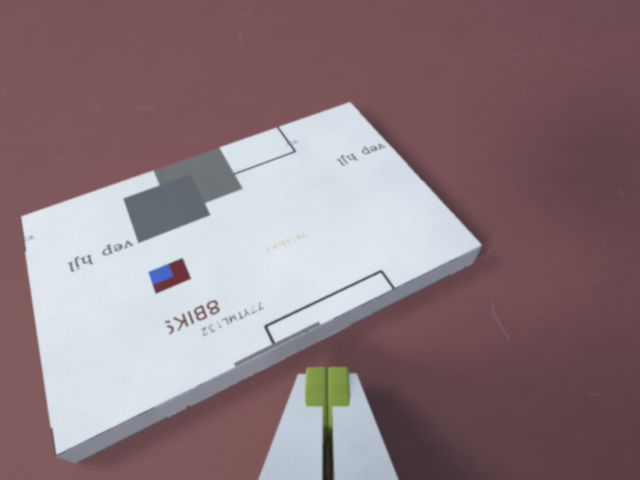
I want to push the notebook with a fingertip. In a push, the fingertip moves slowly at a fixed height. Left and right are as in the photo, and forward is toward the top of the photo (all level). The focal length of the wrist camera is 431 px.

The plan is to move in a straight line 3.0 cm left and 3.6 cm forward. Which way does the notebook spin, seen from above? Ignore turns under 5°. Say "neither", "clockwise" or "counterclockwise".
clockwise

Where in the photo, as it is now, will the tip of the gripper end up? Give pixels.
[237, 284]

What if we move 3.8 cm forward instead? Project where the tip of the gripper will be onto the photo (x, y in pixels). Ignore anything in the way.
[326, 279]

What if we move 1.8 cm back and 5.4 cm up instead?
[327, 405]

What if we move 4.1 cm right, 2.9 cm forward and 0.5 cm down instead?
[447, 309]
